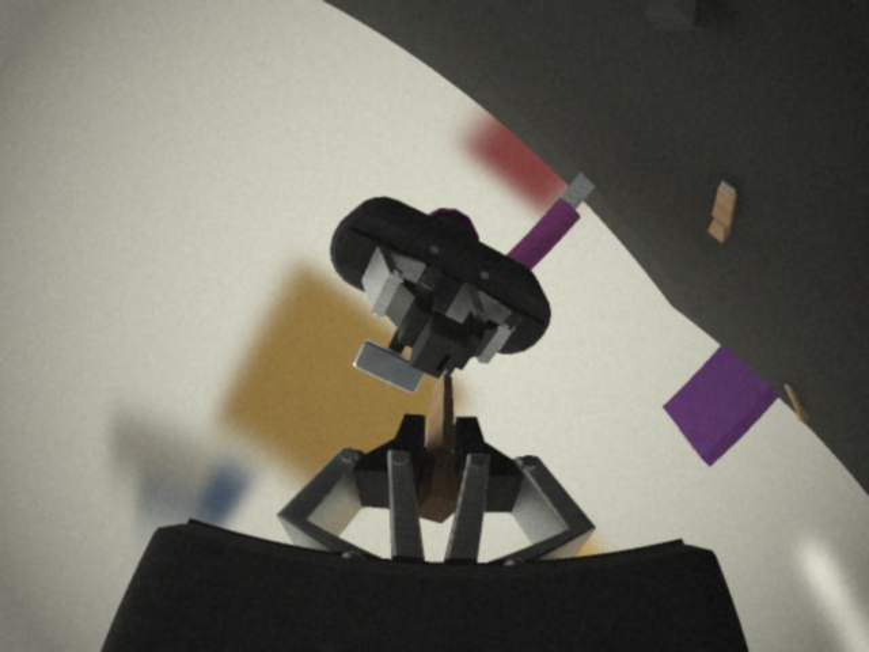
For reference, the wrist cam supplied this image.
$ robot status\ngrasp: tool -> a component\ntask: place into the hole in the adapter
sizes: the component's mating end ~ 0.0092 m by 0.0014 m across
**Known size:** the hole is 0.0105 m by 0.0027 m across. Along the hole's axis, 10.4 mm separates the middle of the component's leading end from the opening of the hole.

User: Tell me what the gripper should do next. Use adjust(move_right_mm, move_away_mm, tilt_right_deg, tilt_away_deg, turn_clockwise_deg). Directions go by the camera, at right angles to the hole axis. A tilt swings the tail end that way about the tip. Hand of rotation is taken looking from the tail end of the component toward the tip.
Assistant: adjust(0.1, 0.4, 0, 0, 0)
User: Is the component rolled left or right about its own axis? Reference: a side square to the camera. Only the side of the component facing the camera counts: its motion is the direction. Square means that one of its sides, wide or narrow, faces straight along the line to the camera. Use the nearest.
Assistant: Right
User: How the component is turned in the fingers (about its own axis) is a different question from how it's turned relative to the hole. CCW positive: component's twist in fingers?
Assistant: -26.0°
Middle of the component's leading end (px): [442, 376]
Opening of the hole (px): [443, 363]
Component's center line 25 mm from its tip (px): [440, 416]
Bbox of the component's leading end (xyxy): [436, 368, 448, 383]
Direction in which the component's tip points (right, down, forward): [0.04, -0.50, 0.87]
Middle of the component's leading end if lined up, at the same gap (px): [442, 377]
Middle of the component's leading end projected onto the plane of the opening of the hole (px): [443, 362]
